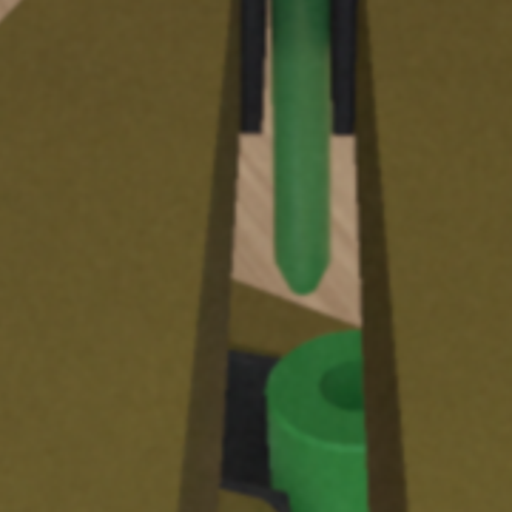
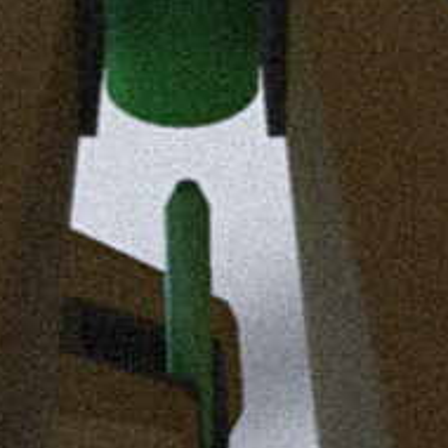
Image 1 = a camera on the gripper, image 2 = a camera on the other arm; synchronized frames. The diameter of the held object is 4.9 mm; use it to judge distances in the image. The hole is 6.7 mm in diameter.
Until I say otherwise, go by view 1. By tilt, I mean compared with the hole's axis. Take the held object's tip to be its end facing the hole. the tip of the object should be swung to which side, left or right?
right
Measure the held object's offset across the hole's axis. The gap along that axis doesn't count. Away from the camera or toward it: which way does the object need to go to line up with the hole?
toward
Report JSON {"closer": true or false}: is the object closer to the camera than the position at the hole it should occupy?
{"closer": false}
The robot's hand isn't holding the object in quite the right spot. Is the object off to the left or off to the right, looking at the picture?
It's off to the left.
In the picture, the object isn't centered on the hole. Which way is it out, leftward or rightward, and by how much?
Leftward, 4.4 mm
